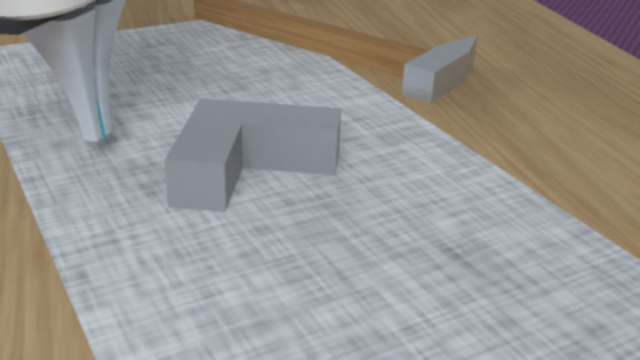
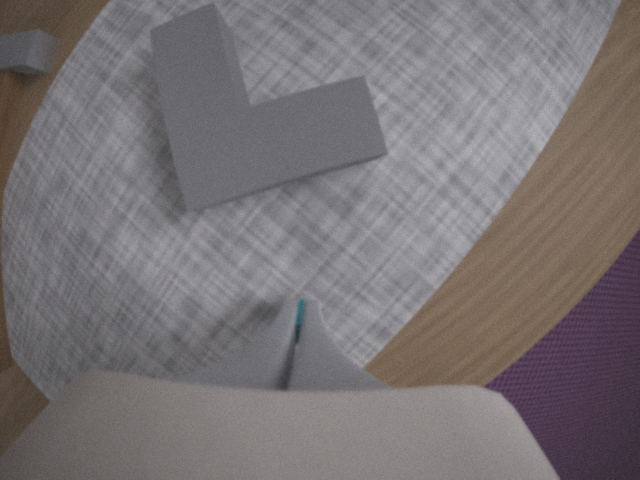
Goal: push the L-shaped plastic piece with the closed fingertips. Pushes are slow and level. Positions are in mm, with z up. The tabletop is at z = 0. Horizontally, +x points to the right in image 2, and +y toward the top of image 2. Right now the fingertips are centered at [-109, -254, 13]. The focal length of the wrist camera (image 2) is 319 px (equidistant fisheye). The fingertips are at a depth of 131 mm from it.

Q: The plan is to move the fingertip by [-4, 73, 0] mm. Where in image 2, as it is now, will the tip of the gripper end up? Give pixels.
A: [291, 130]

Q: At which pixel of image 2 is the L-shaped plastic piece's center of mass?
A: [245, 115]

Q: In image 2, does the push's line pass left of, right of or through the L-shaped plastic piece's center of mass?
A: Right of it

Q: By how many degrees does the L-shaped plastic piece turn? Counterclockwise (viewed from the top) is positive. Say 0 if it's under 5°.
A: 14
